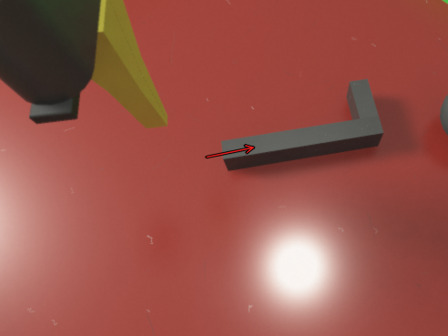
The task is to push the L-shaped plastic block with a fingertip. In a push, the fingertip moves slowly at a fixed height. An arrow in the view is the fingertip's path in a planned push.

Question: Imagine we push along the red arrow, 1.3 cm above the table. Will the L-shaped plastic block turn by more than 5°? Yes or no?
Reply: No
